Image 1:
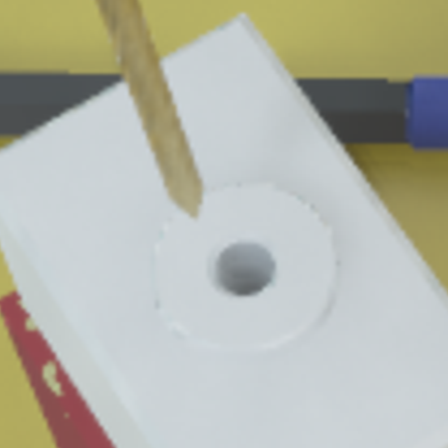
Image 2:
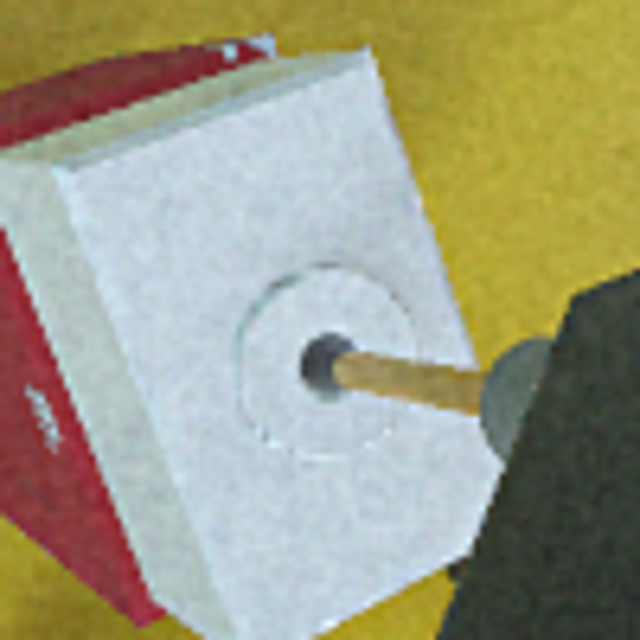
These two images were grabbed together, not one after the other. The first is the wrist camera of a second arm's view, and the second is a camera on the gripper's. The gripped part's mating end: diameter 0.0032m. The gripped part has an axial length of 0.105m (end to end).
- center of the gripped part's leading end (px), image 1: [195, 218]
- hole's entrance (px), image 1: [244, 264]
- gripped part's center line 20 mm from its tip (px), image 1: [151, 95]
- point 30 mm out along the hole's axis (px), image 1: [207, 97]
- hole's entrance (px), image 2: [332, 364]
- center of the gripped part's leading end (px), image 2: [334, 366]
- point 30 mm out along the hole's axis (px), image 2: [481, 406]
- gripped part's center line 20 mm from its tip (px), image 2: [420, 382]
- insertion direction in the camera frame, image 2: [-0.56, -0.03, 0.83]
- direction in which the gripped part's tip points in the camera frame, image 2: [-0.51, 0.03, 0.86]
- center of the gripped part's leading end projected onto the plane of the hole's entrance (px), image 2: [297, 356]
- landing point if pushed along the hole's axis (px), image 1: [207, 263]
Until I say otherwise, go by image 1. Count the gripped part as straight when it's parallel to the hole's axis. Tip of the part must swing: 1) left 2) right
1
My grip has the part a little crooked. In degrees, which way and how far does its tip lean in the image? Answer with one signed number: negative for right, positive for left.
-3°
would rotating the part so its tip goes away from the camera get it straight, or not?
yes
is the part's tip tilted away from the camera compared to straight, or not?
no
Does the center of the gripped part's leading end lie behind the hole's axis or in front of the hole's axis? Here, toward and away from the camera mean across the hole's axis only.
behind
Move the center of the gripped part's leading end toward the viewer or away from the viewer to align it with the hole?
toward
